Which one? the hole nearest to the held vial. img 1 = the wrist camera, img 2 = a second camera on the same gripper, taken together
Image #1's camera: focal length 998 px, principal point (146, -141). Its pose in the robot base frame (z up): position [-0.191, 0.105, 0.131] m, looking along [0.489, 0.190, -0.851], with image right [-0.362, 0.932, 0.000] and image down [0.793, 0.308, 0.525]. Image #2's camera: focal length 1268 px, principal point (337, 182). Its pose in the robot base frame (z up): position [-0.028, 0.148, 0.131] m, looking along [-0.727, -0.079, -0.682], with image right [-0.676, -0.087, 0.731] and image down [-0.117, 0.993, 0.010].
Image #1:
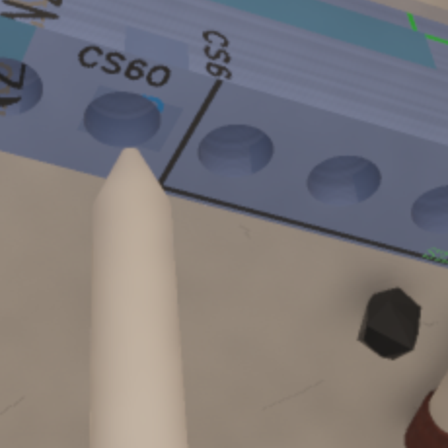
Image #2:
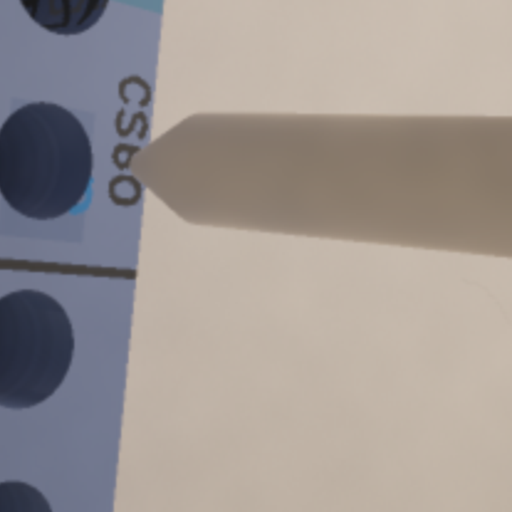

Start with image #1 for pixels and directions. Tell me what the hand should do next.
Tilt the held vial's rear end 2° left, pivoting on its leading end. Shift the held vial 1 mm left and 4 mm farther from the camera. Then slide it straight in.
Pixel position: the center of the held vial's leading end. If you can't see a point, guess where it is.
(130, 154)
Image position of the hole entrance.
(122, 120)
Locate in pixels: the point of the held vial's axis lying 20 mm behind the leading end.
(134, 294)
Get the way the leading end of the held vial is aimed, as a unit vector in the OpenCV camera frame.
[-0.04, -0.53, 0.85]
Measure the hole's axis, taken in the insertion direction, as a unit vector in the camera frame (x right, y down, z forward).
[0.00, -0.53, 0.85]
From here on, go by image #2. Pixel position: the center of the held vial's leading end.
(140, 165)
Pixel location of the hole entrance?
(44, 160)
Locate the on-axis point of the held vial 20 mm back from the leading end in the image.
(302, 174)
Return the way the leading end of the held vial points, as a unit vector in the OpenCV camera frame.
[-0.73, -0.05, 0.68]
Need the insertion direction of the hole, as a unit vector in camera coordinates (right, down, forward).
[-0.73, -0.01, 0.68]
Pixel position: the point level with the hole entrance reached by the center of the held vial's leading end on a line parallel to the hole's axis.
(78, 165)
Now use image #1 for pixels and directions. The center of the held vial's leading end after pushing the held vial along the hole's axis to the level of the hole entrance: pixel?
(131, 101)
